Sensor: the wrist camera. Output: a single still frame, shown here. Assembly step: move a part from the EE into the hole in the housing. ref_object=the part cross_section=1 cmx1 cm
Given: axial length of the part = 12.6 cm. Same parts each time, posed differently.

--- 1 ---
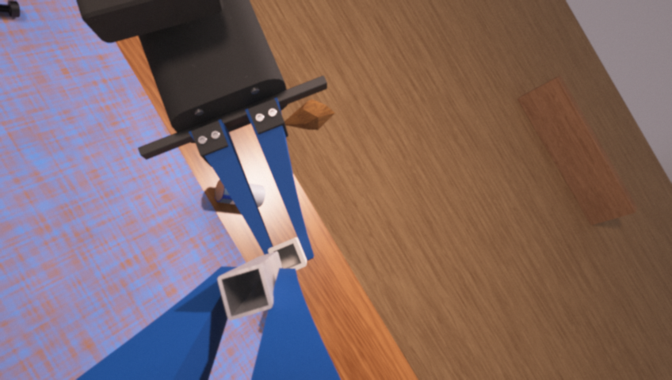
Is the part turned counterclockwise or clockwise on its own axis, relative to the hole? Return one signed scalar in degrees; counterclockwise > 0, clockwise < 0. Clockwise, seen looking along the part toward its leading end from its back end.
-6
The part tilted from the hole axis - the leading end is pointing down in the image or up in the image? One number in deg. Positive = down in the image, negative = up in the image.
1
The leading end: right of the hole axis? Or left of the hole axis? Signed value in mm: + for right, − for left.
-7.5
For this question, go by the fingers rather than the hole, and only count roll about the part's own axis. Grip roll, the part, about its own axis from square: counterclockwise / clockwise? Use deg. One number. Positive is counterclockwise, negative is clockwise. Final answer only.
18
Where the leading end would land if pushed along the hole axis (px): (272, 262)

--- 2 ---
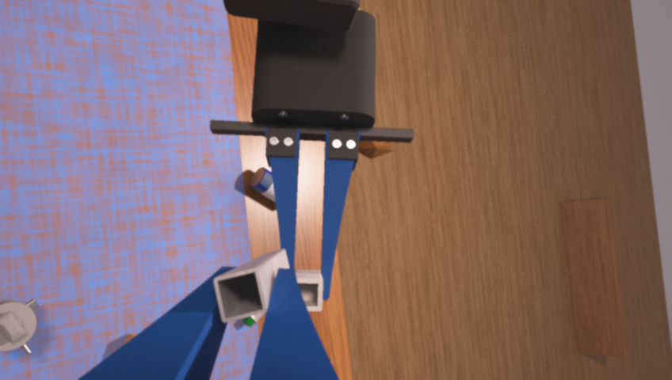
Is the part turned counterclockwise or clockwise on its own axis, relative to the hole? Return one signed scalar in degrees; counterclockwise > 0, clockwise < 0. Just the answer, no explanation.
15
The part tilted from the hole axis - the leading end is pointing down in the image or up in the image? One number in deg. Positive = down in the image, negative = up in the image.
0
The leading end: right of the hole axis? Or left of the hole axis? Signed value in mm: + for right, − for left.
-14.1
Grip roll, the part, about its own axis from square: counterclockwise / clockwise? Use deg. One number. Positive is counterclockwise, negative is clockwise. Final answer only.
15
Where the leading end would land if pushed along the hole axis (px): (277, 260)

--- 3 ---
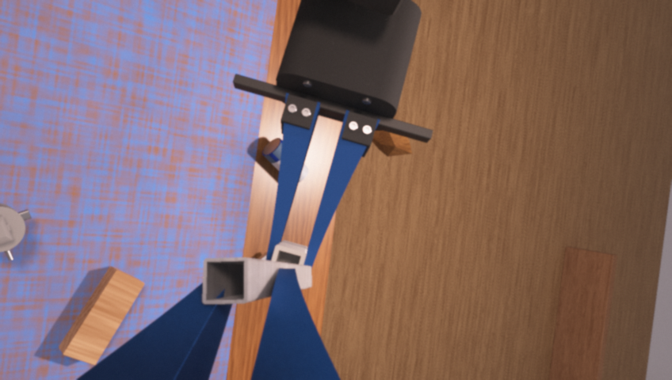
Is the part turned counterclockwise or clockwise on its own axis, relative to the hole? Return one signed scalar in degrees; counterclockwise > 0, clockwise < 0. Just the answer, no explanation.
17
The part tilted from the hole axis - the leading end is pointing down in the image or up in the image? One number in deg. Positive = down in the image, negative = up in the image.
6
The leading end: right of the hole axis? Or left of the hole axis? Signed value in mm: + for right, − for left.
6.8
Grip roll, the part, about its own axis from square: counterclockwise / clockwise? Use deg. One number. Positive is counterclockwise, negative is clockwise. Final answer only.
3
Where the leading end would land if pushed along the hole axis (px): (301, 276)

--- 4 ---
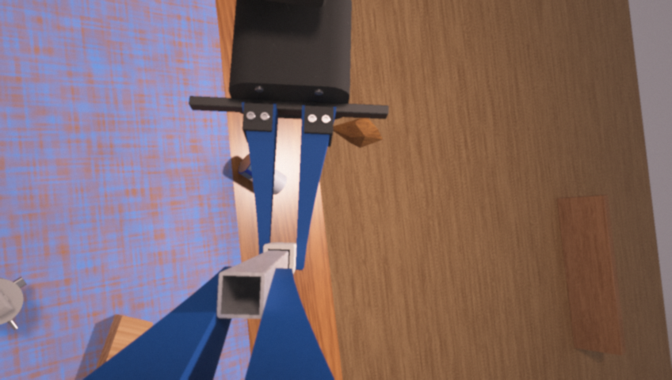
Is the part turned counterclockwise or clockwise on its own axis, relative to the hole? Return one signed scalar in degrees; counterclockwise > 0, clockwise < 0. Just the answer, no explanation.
0
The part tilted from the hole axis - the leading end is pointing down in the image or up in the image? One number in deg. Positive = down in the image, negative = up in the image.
0
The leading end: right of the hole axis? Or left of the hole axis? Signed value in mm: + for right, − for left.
0.0
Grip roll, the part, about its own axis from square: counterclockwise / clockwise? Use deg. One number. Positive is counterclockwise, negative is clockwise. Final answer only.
0
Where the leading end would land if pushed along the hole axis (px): (278, 260)
